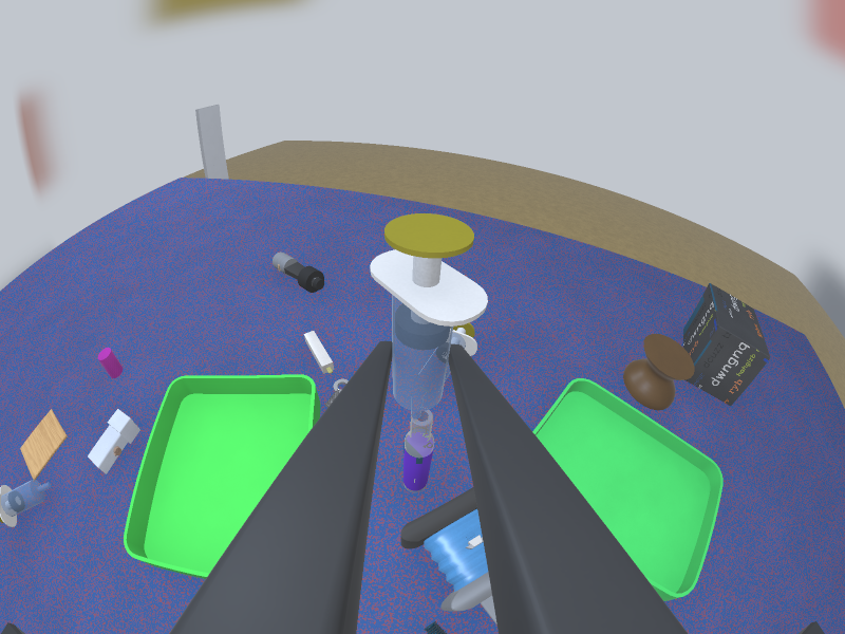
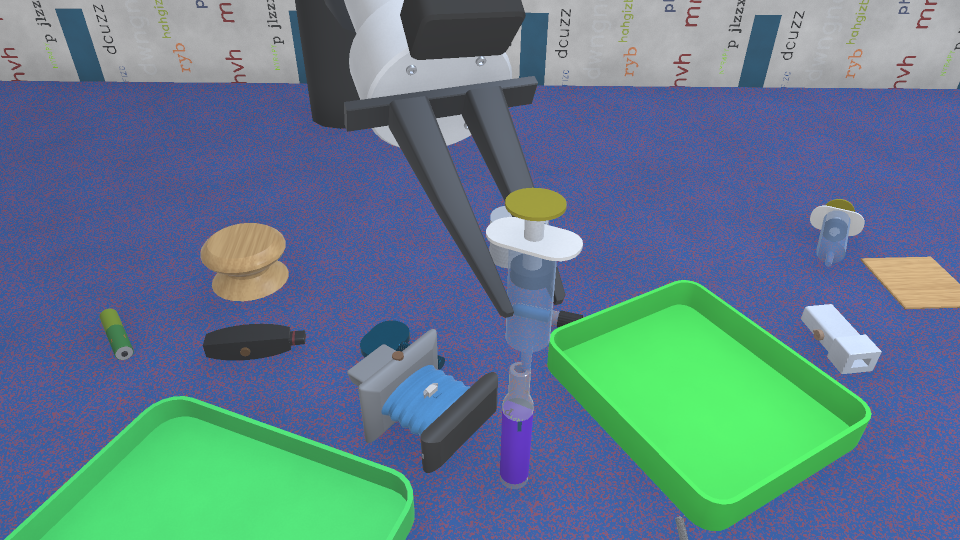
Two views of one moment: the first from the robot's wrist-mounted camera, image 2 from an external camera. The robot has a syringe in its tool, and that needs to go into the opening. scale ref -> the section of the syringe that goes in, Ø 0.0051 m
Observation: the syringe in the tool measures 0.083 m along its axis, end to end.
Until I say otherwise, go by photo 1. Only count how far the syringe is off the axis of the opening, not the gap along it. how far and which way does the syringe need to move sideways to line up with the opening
2.6 mm right
